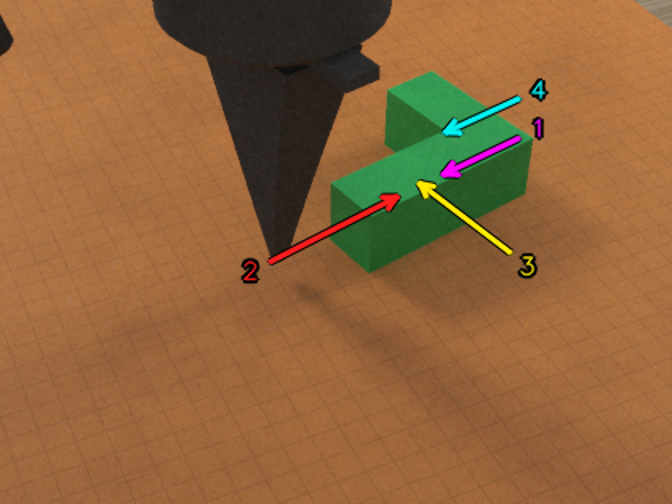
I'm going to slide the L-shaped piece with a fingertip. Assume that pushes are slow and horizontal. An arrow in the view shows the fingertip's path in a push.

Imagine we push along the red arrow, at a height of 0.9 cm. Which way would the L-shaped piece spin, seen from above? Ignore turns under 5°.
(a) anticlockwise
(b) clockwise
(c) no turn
c
